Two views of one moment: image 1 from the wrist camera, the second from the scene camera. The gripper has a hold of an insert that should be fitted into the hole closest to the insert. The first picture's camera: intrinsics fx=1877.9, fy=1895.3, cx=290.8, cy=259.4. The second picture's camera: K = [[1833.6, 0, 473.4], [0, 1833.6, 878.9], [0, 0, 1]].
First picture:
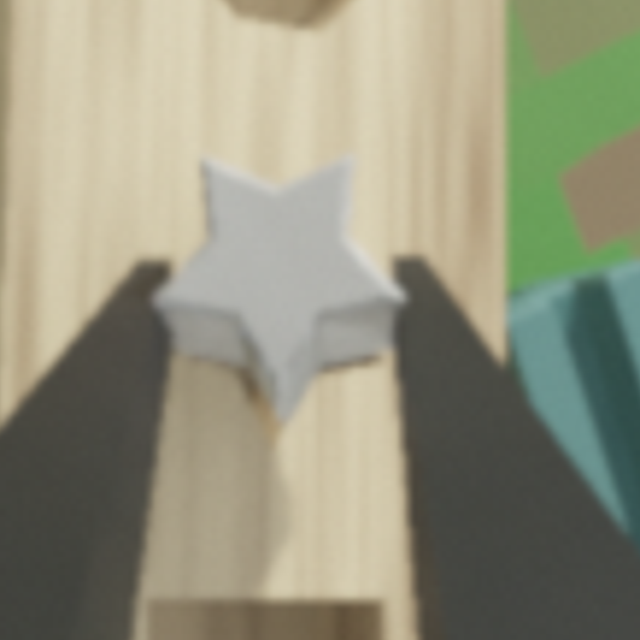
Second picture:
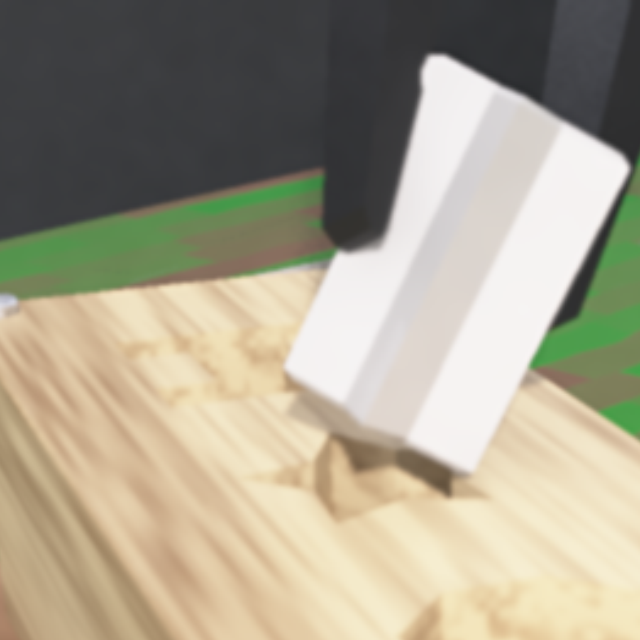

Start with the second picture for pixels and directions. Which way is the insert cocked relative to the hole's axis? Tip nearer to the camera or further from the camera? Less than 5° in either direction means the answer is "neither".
nearer
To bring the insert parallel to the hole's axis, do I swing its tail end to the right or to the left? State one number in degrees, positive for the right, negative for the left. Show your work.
Tip at (382, 424)
30 mm back along its center line: (504, 174)
If it were straight, that would be at (374, 146)
The difference has a component of 131.2 px to the right
At about 9.32 px/mm, that's 131.2 / 9.32 = 14.1 mm
Its tail end leans asin(14.1 / 30) = 28° that way, so its tip points to the left
=> -28
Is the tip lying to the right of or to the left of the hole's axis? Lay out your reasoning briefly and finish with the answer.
Tip at (382, 424), hole at (375, 474)
Gap along the axis ≈ 5.3 mm
Pushed straight in, it lands at (383, 469)
Its miss has a component of 7.7 px to the right
Scale that way ≈ 8.67 px/mm
Offset = 7.7 / 8.67 = 0.9 mm
=> right
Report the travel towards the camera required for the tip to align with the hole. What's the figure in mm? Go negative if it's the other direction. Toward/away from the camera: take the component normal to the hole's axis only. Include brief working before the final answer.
The second picture: tip at (382, 424), hole at (375, 474)
The first picture: tip at (285, 317), hole at (274, 312)
Let g be the gap along the axis, d the offset away from the second picture's camera, and s the offset to the right in the second picture
s ≈ 0.9 mm
In the second picture it looks 5.6 mm out along the axis: 0.94 g + 0.34 d = 5.6
In the first picture it looks 0.8 mm across the axis (down is positive): 0.81 d - 0.58 s = 0.8
Solving: g = 5.4 mm, d = 1.6 mm
=> +1.6
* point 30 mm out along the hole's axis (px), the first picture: (411, 281)
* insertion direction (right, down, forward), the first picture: [-0.48, 0.13, 0.87]
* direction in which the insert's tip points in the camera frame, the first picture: [0.02, 0.18, 0.98]
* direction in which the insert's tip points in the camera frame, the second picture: [-0.46, 0.83, 0.32]
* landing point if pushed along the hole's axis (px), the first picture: (263, 322)
